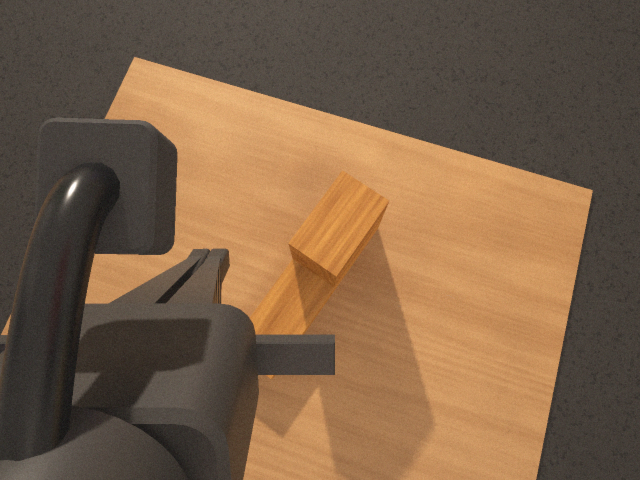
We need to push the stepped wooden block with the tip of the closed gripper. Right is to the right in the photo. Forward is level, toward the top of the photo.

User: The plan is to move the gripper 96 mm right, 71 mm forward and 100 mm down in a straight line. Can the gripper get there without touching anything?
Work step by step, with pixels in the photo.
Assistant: Path of the gripper's tip: (211, 258) to (365, 197)
Height above the table: 97 mm to -3 mm
After 51 mm, a finger hits the stepped wooden block at (289, 242).
Answer: No
